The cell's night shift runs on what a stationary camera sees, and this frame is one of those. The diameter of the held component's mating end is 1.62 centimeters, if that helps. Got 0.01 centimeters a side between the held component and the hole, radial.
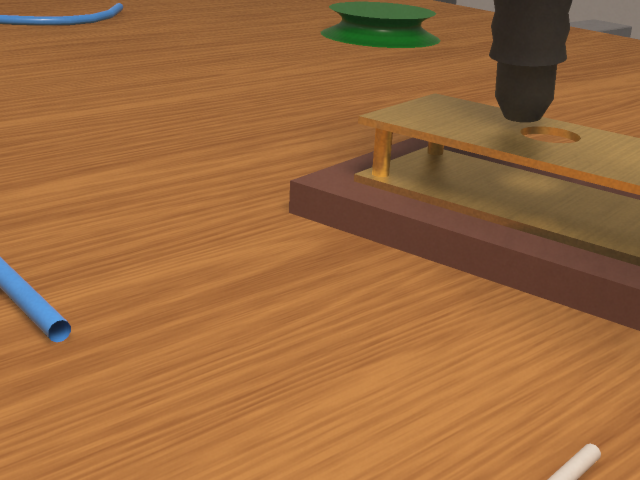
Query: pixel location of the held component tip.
(522, 116)

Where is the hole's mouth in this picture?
(550, 134)

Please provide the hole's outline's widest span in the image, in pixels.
61

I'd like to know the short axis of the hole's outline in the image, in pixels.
15

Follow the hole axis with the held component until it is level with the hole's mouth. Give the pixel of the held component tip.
(521, 125)

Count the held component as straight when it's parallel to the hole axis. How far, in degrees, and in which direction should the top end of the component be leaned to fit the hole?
3.0° to the right

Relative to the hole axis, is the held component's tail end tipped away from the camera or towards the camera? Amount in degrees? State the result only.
4.2° towards

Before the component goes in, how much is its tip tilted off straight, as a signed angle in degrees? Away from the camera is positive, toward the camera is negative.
+4.2°

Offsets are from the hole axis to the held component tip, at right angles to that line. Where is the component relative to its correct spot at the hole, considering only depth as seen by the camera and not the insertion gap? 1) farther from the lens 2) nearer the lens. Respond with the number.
1
